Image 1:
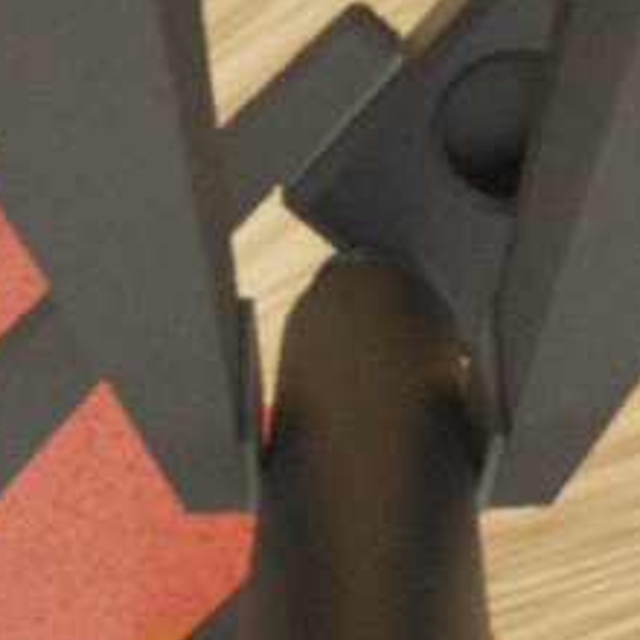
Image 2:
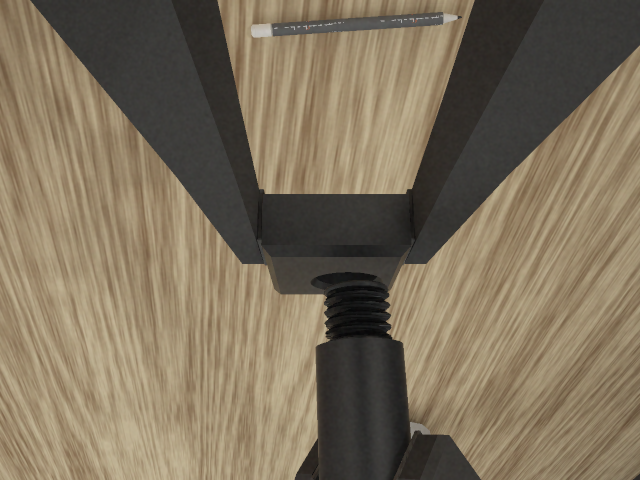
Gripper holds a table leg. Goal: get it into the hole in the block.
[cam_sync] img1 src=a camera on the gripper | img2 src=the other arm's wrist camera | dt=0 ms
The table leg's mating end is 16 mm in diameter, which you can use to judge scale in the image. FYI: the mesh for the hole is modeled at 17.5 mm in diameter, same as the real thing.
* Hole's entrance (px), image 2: (346, 282)
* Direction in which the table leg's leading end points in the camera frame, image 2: [-0.03, -0.93, 0.36]
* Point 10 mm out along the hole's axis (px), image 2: (347, 316)
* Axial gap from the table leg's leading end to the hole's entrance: 0.85 cm
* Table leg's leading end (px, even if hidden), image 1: (371, 301)
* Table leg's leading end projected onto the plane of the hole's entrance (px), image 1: (368, 275)
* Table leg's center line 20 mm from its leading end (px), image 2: (360, 373)

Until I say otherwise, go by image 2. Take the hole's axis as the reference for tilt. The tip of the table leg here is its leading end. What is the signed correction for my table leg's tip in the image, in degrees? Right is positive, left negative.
1.8°
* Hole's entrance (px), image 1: (515, 134)
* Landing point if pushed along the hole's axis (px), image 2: (355, 255)

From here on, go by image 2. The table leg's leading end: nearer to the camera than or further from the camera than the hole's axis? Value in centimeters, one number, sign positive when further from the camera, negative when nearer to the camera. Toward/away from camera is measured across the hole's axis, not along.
-2.50

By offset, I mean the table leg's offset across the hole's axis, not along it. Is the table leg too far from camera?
No

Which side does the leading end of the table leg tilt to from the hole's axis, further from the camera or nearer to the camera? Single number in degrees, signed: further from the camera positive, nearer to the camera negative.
1.3

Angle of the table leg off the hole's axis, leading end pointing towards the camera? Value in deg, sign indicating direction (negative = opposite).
-1.3
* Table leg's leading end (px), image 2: (356, 288)
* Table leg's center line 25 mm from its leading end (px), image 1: (369, 389)
